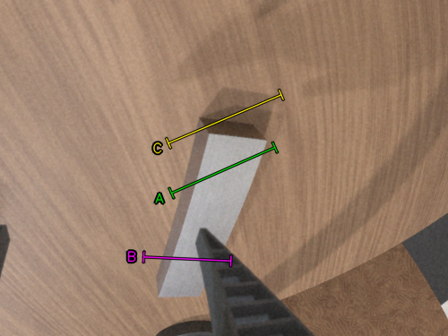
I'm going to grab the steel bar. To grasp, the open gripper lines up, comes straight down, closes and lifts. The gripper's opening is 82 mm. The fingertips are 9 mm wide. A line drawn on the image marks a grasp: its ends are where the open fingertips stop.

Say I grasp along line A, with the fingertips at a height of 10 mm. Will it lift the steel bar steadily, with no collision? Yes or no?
No
